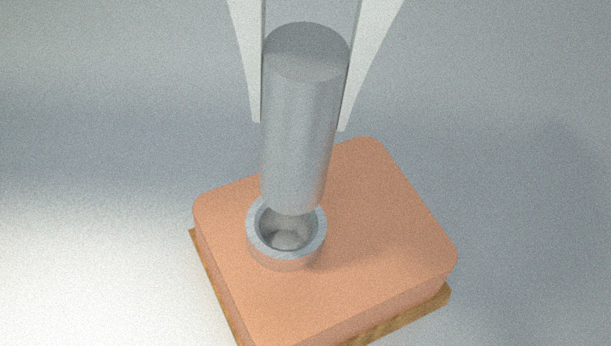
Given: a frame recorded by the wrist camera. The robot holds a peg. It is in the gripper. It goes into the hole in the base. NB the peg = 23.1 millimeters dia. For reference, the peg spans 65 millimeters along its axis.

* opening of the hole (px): (286, 222)
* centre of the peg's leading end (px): (291, 187)
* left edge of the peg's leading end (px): (259, 184)
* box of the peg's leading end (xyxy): [259, 161, 324, 215]
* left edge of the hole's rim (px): (258, 220)
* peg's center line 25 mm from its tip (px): (296, 144)
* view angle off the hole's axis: 30°
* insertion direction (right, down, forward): [-0.09, 0.58, 0.81]
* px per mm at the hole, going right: 2.4
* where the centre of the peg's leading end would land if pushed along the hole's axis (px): (285, 243)
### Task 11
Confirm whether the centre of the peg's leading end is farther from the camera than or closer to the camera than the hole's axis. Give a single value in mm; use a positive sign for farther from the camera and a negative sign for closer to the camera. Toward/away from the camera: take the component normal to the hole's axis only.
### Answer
-9.6
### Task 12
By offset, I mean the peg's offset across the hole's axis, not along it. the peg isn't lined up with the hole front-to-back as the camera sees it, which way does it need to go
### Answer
back, away from the camera
